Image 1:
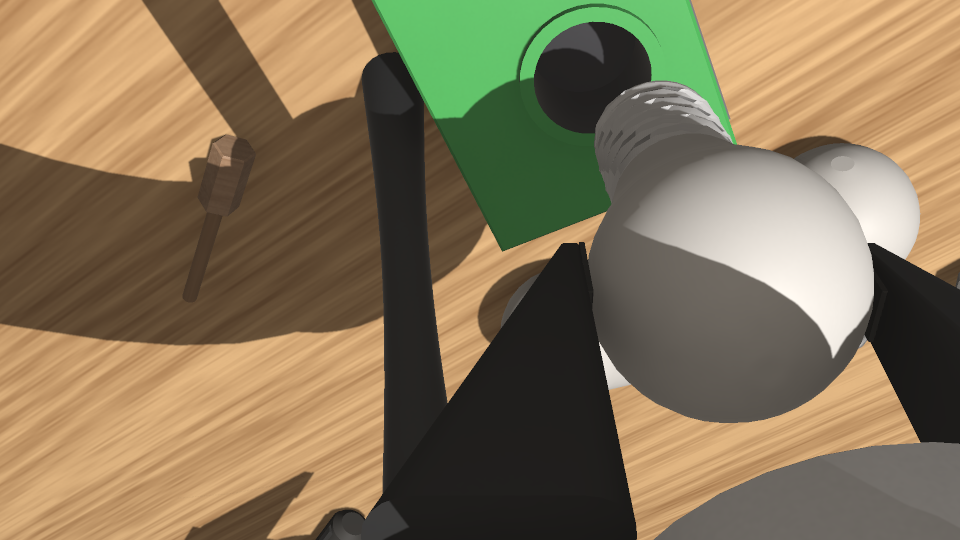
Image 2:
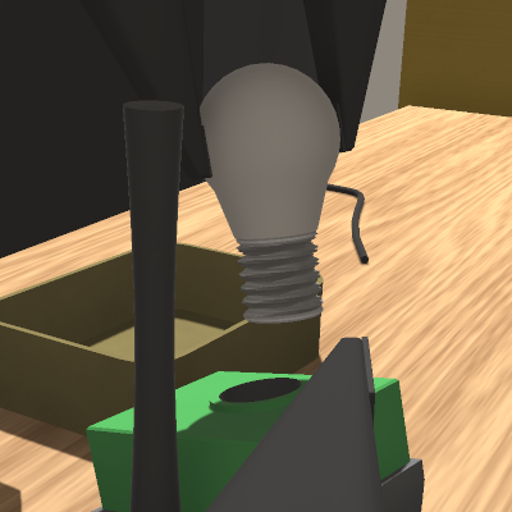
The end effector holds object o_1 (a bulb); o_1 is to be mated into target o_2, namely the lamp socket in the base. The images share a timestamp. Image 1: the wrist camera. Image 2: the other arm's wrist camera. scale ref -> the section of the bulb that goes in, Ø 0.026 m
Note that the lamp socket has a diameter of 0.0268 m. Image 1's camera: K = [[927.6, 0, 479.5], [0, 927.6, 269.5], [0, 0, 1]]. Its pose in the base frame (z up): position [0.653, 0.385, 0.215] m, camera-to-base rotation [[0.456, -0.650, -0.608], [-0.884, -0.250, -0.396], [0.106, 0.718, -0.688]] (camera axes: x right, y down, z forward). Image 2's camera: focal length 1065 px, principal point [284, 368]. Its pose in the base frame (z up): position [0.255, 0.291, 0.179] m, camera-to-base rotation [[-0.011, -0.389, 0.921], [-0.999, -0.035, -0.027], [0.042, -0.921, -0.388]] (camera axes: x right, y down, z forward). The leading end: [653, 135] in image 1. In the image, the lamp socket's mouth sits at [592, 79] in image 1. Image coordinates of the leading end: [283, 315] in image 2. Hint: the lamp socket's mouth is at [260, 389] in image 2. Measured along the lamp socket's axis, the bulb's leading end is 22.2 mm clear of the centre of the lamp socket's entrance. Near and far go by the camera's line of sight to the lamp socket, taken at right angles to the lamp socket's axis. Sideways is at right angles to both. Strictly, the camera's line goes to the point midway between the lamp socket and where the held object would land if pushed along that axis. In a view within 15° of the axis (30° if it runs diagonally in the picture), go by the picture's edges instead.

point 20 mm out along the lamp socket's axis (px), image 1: [602, 114]
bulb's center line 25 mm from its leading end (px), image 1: [681, 194]
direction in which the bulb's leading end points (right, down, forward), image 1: [-0.06, -0.56, 0.83]
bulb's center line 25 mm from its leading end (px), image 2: [276, 236]
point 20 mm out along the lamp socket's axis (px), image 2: [249, 328]
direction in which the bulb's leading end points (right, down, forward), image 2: [0.10, 0.97, 0.23]
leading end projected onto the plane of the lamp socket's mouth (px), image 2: [294, 383]
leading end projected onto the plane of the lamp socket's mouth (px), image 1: [637, 94]
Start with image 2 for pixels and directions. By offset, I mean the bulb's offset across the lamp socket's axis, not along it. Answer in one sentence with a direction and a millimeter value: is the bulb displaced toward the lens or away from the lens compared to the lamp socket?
It is displaced 1.0 mm away from the lens.
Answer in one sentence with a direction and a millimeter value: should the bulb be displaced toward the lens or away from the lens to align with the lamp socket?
It should be displaced 1.0 mm toward the lens.
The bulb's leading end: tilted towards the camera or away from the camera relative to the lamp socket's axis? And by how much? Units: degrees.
0 degrees
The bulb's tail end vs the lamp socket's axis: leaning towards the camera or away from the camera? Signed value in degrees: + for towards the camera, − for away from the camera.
0
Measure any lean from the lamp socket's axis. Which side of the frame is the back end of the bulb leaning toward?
Right
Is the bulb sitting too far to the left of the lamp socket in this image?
No
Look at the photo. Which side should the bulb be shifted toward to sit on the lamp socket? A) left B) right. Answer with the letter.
A
